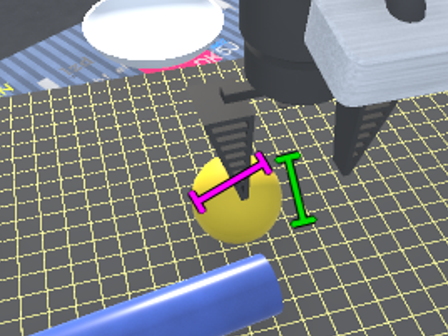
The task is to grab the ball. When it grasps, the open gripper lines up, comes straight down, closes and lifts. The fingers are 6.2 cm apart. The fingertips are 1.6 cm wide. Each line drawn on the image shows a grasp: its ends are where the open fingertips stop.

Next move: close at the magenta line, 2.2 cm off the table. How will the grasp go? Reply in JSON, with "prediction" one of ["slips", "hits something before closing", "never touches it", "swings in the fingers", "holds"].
{"prediction": "hits something before closing"}
